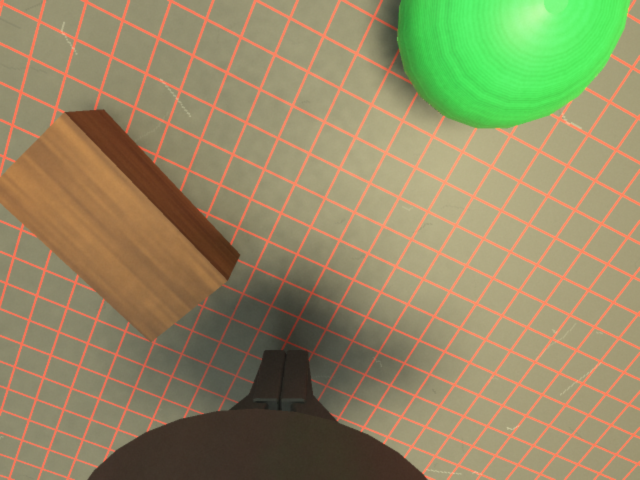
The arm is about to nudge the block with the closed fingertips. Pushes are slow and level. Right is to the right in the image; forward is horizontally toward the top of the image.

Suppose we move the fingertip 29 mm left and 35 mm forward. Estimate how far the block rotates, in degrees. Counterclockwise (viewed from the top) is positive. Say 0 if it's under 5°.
0

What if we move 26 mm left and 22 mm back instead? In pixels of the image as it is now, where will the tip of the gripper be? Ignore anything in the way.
[211, 427]
